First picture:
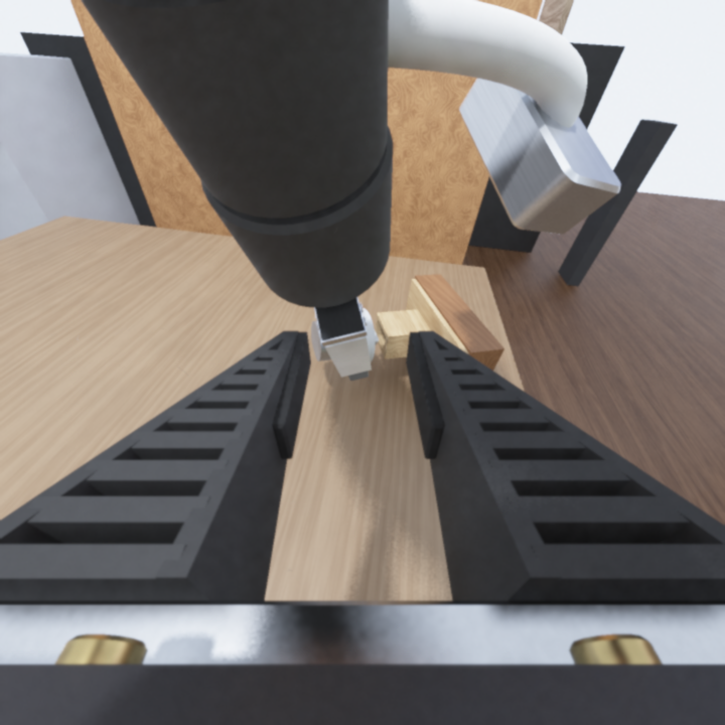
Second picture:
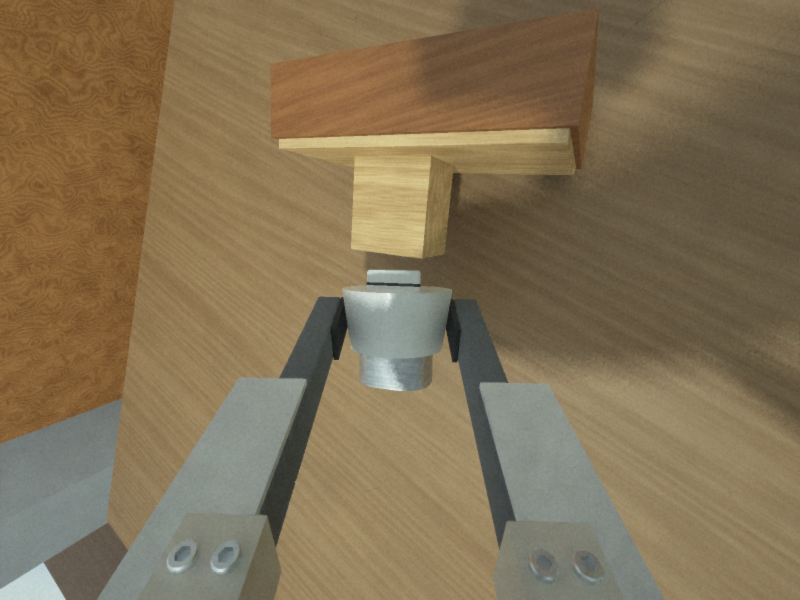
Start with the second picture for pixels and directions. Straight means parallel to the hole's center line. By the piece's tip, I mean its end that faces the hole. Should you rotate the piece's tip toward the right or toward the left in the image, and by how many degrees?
Toward the right, 3°
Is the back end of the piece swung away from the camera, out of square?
No
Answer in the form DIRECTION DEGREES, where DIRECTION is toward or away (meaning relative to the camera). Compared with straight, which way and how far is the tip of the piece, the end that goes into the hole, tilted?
away 8
